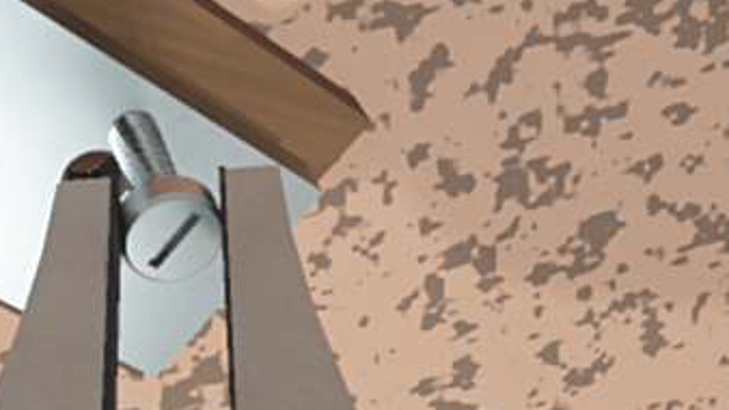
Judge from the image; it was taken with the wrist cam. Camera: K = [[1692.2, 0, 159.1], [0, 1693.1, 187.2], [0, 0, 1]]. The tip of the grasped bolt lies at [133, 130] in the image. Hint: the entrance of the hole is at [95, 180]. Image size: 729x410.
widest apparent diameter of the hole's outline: 55 px
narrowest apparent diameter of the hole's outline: 45 px
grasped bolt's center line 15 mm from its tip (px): [159, 200]
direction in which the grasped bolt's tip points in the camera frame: [-0.20, -0.53, 0.82]
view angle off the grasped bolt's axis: 33 degrees
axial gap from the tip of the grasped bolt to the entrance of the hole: 2 mm
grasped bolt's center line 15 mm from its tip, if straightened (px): [163, 200]
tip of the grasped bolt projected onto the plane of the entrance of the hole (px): [130, 122]
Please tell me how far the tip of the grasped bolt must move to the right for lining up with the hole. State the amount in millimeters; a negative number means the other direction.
-6
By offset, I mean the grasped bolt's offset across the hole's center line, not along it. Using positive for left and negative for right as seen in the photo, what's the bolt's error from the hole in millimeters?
-6 mm
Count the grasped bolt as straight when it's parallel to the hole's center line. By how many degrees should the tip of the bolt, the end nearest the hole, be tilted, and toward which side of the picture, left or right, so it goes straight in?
2° to the left
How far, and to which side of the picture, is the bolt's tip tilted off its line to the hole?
2° to the right
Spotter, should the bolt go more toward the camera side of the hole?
No
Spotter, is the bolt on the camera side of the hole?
Yes
